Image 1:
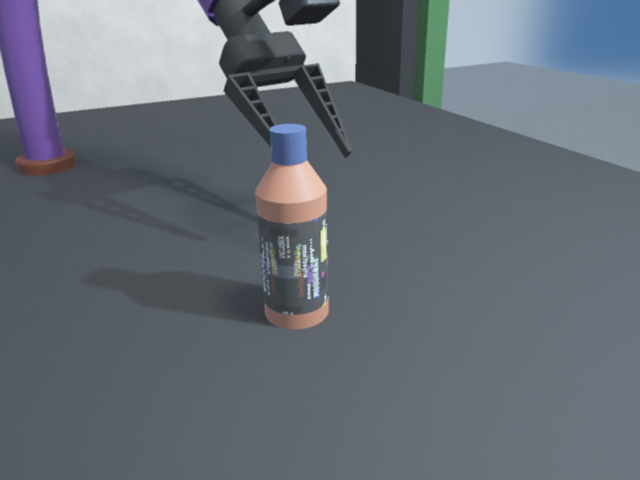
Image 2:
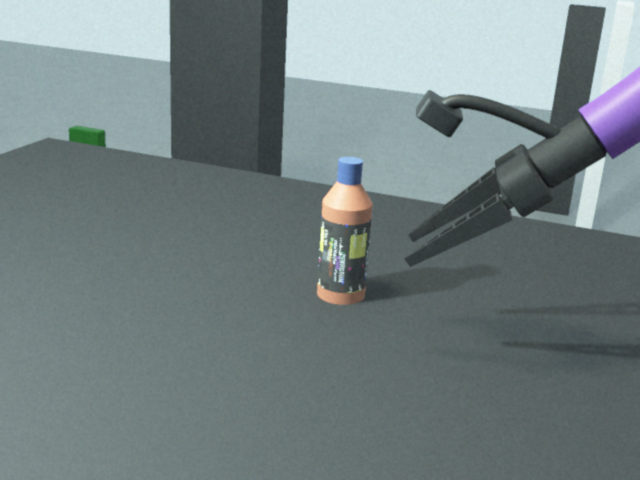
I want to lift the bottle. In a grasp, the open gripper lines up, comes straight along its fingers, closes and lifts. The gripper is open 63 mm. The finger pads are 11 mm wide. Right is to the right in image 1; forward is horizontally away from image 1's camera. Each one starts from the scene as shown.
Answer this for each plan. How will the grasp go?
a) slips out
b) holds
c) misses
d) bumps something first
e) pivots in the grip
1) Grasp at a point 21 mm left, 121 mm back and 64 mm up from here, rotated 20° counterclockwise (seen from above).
b
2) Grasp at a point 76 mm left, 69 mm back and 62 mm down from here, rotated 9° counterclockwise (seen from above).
c
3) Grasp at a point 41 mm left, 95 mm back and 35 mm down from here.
a
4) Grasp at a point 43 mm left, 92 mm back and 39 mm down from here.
a
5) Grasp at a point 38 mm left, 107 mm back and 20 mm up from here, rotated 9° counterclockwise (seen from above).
a
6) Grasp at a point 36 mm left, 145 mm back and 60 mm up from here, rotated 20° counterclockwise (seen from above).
d
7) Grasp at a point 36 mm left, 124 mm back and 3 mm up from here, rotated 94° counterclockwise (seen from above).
b
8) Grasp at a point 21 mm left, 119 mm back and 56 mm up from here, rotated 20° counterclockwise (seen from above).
b
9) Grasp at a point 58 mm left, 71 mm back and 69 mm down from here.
c
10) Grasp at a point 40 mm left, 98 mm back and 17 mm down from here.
a
